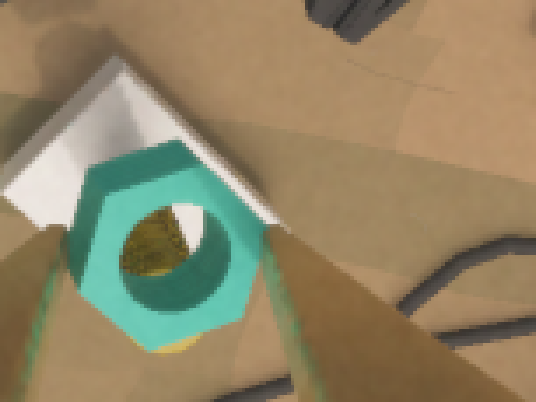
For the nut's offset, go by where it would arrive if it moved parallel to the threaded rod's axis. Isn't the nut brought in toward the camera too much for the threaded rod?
Yes

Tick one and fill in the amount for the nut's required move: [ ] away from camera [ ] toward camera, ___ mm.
Away from camera, 18.4 mm

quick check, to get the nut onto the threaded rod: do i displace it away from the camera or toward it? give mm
away from the camera, 18.4 mm

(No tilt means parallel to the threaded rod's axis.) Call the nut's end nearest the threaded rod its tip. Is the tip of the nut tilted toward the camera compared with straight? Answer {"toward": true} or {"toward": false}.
{"toward": true}

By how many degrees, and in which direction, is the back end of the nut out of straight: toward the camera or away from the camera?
4.0°, away from the camera

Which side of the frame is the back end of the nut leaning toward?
Right
